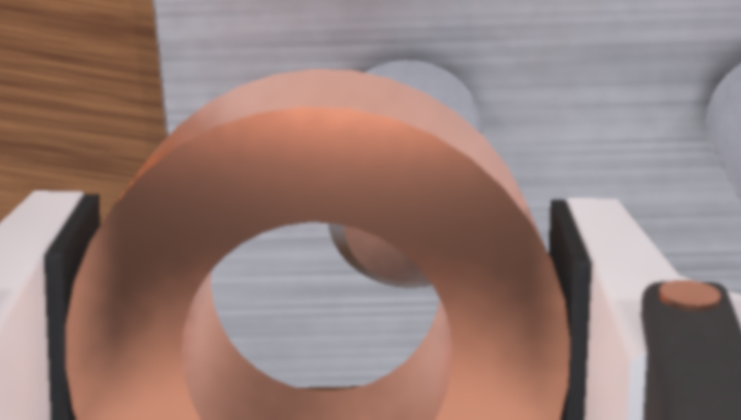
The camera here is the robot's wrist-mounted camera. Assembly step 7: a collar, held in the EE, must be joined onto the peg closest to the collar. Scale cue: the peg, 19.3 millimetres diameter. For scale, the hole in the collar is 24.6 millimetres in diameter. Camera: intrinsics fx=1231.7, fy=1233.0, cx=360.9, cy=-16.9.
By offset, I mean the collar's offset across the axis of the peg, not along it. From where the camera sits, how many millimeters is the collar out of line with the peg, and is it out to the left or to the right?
9.3 mm, to the left
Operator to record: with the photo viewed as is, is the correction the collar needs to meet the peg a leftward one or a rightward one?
Rightward
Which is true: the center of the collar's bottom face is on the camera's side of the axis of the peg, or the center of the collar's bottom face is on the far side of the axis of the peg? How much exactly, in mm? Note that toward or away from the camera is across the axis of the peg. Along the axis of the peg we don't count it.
Far side, 1.2 mm
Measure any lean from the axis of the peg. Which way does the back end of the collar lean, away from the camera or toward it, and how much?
Toward the camera, 14 degrees.
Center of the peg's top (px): (411, 225)
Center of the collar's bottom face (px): (325, 280)
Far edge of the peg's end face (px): (409, 283)
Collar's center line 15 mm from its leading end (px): (319, 334)
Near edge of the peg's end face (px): (413, 165)
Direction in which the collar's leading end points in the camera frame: [0.01, -0.10, 0.99]
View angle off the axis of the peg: 31°
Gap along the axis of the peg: 9.4 mm
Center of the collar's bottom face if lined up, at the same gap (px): (413, 271)
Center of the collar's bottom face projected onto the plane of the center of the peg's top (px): (329, 233)
